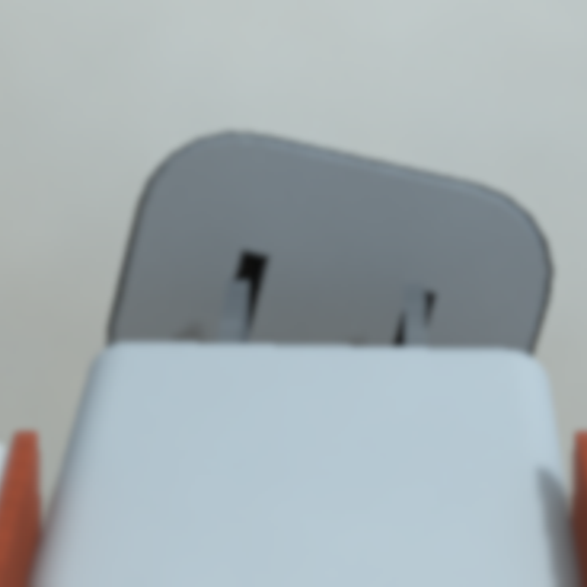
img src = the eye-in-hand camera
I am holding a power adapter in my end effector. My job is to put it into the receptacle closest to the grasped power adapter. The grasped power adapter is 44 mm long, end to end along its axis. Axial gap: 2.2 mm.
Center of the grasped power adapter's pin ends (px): (326, 318)
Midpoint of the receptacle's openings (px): (328, 313)
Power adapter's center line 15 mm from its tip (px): (319, 436)
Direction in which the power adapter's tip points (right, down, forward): [0.04, -0.25, 0.97]
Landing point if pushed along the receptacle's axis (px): (325, 304)
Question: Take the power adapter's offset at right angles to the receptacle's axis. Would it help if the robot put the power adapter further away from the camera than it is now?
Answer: Yes
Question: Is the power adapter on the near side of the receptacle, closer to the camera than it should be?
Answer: Yes
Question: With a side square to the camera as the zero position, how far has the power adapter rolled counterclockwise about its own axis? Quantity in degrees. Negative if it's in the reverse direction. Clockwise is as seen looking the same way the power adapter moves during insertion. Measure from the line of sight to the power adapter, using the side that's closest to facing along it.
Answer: 3
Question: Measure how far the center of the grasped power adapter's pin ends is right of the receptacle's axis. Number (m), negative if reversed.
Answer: -0.0002
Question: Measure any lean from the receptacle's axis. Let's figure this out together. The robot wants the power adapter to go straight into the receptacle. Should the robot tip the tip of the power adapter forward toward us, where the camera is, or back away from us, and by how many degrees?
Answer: Back away from us, 2 degrees.
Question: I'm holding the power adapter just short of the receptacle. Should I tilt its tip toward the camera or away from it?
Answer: Away from the camera.
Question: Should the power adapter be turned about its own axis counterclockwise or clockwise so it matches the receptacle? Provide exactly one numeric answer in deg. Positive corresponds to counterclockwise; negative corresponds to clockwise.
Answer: -14
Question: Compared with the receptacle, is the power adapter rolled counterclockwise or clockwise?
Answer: Counterclockwise
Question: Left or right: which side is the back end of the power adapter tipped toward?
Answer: Left
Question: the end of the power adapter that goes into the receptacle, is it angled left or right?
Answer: right
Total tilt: 3°
